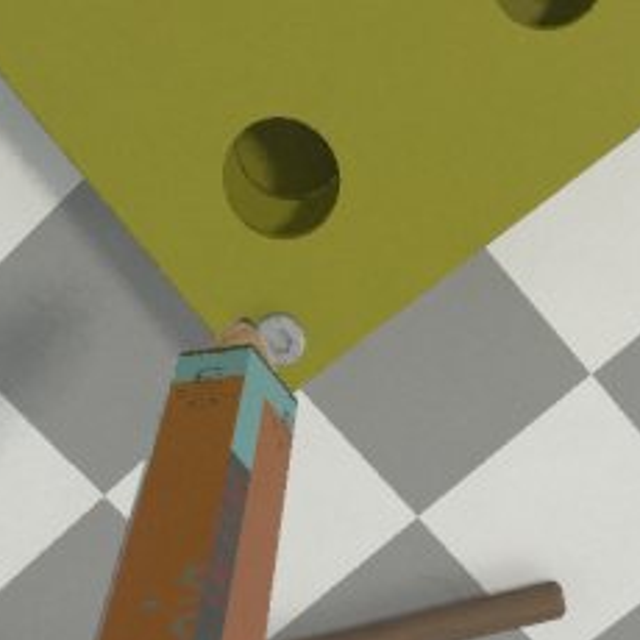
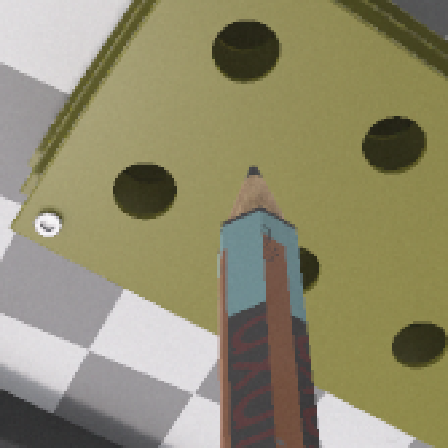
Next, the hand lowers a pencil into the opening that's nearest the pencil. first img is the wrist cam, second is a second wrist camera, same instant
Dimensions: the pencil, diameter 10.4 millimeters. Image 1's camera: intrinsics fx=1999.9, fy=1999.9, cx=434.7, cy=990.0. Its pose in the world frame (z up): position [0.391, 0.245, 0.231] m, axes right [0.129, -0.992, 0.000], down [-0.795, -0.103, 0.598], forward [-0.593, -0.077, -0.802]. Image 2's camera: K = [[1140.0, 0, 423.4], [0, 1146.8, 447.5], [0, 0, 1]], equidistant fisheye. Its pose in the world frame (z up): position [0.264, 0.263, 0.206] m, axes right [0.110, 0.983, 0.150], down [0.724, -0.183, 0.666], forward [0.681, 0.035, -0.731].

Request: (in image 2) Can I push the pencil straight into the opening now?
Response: Yes. It's lined up and straight, so slide it straight in.
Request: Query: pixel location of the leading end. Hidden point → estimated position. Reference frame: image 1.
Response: (246, 323)
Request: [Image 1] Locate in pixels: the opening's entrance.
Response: (281, 179)
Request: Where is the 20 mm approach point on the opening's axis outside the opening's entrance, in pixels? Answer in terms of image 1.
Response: (267, 240)
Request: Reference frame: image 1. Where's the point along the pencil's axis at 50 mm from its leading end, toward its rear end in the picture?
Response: (188, 594)
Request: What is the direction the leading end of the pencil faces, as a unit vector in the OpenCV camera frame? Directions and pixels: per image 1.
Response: [-0.01, -0.60, 0.80]
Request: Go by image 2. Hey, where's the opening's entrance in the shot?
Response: (246, 51)
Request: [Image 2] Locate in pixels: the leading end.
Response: (253, 169)
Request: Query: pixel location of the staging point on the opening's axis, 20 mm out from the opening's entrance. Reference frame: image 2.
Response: (248, 100)
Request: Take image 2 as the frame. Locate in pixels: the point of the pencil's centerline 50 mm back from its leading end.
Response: (266, 408)
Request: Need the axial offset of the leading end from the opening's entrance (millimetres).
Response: 42 mm
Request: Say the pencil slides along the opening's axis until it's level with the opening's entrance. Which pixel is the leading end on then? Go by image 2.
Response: (247, 51)
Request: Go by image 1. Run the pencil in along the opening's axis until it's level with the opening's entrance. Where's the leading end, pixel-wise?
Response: (278, 179)
